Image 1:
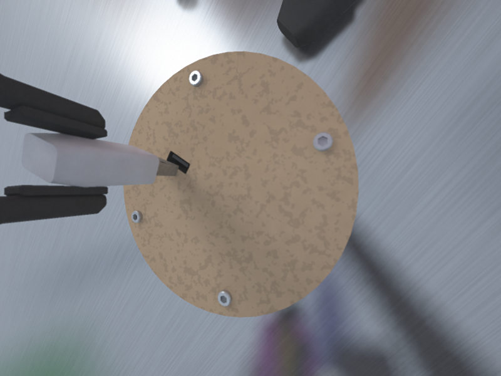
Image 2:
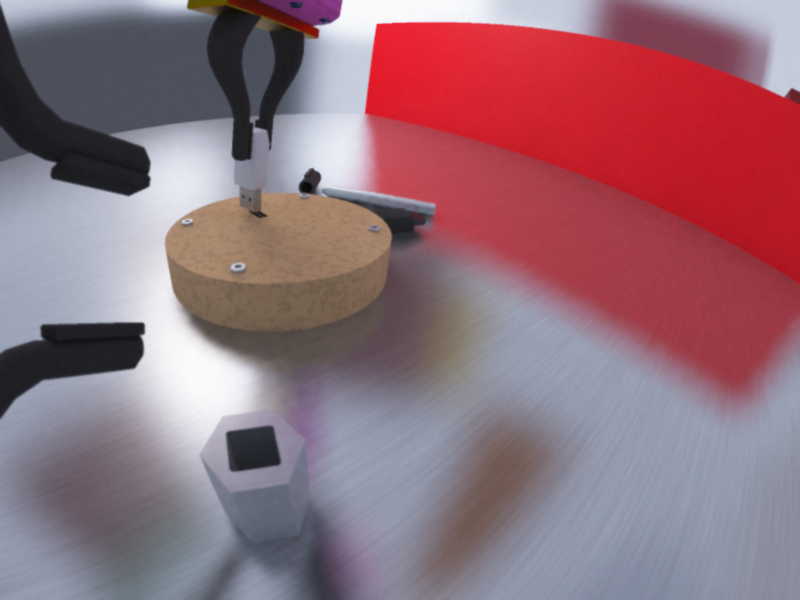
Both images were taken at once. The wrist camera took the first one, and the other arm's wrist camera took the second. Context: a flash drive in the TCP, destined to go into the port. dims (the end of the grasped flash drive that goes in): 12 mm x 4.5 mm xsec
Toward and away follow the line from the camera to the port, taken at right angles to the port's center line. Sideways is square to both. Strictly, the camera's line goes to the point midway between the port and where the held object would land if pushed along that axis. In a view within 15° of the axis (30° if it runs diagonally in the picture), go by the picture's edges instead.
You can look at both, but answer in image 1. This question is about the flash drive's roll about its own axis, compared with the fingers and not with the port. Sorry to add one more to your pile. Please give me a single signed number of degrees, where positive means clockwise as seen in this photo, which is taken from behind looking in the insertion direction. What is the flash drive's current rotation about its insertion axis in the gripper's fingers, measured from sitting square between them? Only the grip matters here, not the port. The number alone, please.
24
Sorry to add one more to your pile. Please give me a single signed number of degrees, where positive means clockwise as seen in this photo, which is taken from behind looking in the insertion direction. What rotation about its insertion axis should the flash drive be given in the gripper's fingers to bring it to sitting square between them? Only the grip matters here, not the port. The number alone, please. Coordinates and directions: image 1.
-24
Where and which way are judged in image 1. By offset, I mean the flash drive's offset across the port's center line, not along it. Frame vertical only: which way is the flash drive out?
Toward the bottom
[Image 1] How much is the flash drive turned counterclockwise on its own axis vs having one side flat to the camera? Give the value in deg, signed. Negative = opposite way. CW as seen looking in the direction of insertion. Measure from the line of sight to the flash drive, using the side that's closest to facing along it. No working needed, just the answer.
-16
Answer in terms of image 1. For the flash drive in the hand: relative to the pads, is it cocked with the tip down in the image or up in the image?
Up
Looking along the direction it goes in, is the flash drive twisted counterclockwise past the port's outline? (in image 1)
Yes.
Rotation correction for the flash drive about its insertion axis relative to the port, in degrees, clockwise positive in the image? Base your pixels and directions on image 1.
+10
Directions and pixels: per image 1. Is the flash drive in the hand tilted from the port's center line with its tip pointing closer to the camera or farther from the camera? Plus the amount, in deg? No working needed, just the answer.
Farther, 3 degrees
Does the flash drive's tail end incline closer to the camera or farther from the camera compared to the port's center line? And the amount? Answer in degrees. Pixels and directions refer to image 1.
Closer, 3 degrees
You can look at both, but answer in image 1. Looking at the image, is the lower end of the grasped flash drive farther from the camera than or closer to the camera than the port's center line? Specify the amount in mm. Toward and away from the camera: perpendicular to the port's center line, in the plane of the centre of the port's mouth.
Farther, 3 mm
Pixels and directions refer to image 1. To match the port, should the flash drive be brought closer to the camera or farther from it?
Closer
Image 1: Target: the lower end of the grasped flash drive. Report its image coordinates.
(166, 166)
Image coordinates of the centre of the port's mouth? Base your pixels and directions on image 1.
(178, 162)
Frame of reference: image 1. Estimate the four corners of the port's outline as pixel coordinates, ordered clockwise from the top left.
(170, 150), (190, 164), (185, 174), (166, 160)
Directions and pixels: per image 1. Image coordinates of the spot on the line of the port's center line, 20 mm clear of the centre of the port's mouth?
(133, 156)
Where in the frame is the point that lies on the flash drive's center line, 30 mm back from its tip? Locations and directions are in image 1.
(83, 160)
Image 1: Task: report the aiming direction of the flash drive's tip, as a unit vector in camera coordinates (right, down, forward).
[0.32, -0.06, 0.95]
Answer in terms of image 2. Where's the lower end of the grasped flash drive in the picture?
(250, 208)
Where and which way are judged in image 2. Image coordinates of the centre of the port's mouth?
(258, 213)
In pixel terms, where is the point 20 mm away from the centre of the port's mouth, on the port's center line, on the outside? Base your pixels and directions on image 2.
(257, 174)
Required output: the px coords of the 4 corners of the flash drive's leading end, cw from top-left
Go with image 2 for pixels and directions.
(239, 206), (246, 203), (261, 210), (254, 213)
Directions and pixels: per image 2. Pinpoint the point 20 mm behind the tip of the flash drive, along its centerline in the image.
(250, 168)
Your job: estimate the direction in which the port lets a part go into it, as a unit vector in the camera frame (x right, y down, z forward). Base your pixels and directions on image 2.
[-0.13, 0.84, 0.52]
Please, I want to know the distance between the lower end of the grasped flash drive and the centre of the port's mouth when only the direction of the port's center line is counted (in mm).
3 mm
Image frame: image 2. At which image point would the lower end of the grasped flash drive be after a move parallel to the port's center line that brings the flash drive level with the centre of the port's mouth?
(250, 213)
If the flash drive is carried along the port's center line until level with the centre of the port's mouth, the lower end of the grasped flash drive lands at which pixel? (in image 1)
(172, 166)
